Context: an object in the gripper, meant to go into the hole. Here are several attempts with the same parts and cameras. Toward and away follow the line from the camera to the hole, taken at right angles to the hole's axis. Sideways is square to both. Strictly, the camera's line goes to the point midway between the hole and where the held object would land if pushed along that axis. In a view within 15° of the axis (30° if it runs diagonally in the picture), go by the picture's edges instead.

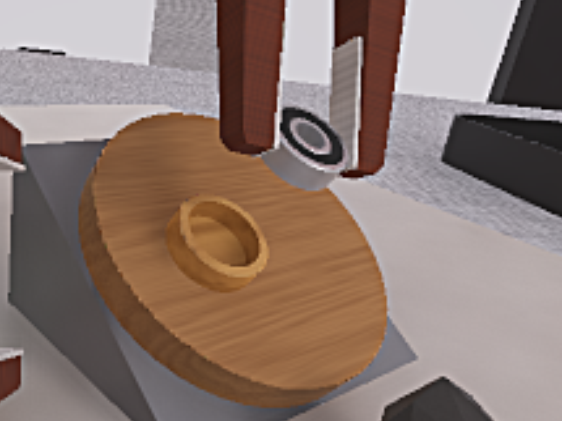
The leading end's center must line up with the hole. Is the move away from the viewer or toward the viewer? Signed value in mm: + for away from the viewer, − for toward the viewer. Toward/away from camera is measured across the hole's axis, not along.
0.0
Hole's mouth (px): x=224, y=233
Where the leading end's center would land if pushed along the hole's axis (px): x=224, y=233

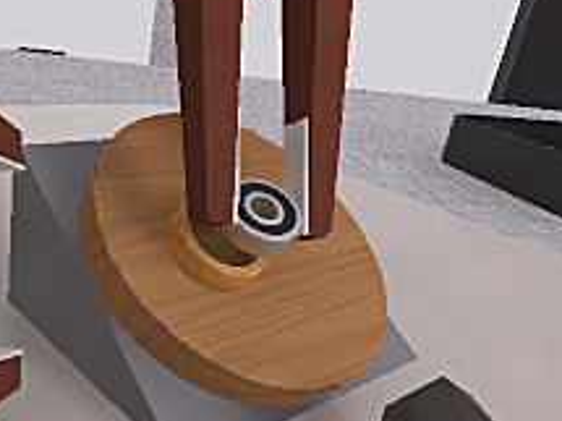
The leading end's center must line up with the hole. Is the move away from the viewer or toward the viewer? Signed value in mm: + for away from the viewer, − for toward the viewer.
-3.3
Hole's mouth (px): x=224, y=233
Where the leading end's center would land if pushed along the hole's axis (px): x=242, y=236

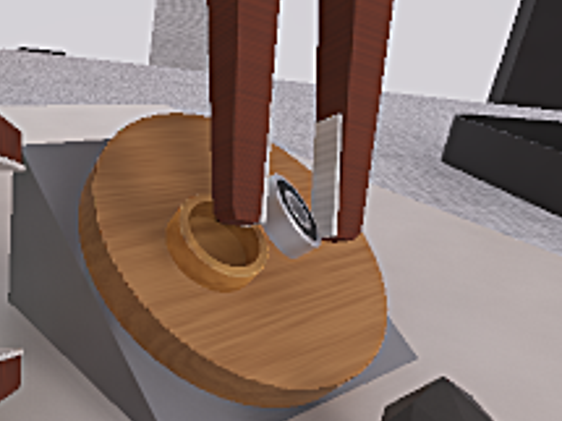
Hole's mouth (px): x=224, y=233
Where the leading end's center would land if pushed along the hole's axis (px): x=247, y=251

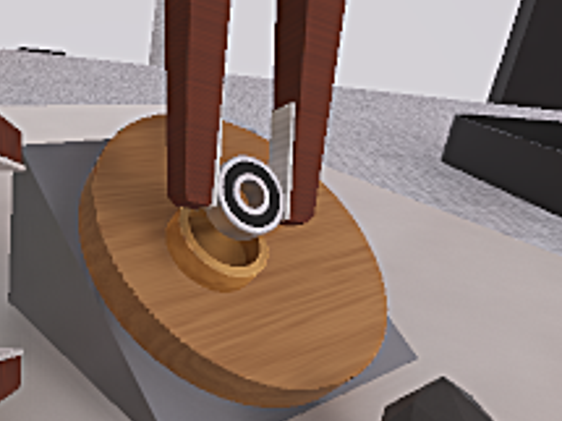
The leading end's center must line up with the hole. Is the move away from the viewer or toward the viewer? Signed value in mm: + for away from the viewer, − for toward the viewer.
-2.5
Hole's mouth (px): x=224, y=233
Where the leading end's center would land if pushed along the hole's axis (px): x=220, y=220
